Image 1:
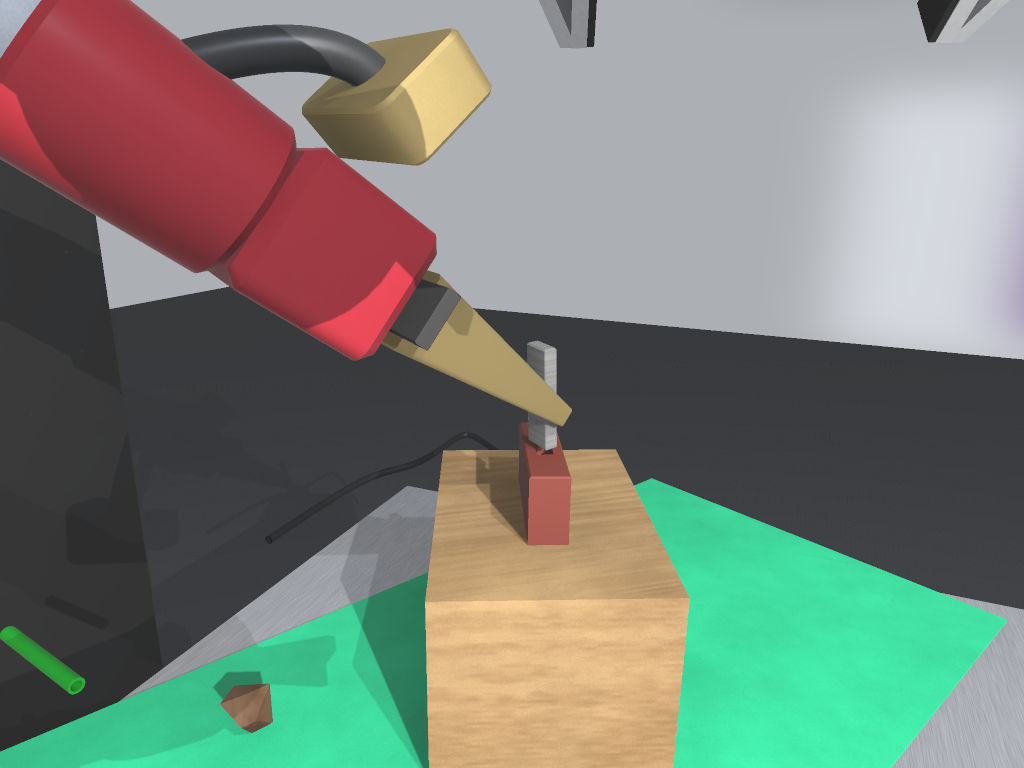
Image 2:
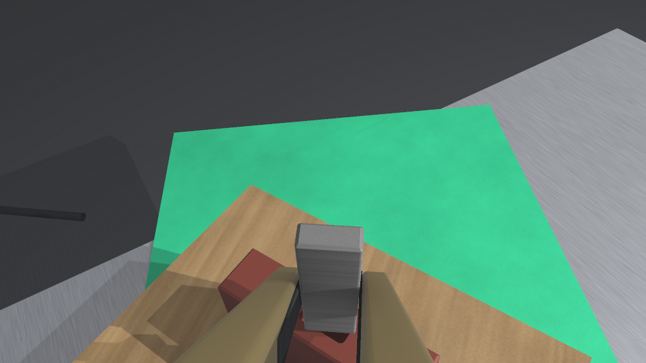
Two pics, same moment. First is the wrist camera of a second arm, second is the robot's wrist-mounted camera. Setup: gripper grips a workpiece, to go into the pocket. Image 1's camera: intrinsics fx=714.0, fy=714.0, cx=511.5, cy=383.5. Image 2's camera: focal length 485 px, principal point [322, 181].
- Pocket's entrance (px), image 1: [543, 448]
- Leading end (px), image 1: [542, 444]
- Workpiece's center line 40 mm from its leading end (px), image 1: [541, 364]
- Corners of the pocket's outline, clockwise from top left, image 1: [534, 441], [550, 441], [553, 454], [536, 454]
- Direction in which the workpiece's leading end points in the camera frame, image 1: [0.03, 0.94, 0.35]
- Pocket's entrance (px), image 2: [326, 320]
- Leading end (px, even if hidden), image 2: [330, 322]
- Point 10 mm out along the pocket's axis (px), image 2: [325, 304]
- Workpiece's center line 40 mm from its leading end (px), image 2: [329, 256]
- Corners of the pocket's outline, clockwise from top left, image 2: [311, 297], [356, 323], [342, 345], [297, 317]
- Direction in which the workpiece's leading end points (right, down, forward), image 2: [0.02, 0.62, 0.79]
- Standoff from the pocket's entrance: 2.8 mm
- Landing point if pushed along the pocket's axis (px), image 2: [331, 326]
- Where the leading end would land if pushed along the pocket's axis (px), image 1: [542, 449]

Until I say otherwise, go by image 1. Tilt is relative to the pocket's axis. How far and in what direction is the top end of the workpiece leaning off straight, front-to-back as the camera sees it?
4° toward the camera

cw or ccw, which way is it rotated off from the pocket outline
ccw

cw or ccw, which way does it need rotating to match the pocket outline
cw

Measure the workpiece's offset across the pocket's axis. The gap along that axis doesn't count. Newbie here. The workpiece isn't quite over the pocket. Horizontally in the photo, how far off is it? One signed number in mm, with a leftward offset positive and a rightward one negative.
+0.6 mm

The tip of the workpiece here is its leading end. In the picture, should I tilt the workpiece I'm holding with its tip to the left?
Yes

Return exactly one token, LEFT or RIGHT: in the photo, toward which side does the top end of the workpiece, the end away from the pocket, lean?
LEFT

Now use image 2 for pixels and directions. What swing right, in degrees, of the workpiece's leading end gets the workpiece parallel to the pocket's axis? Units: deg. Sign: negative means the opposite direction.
1

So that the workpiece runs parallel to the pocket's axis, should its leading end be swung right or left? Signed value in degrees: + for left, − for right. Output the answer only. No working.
-1
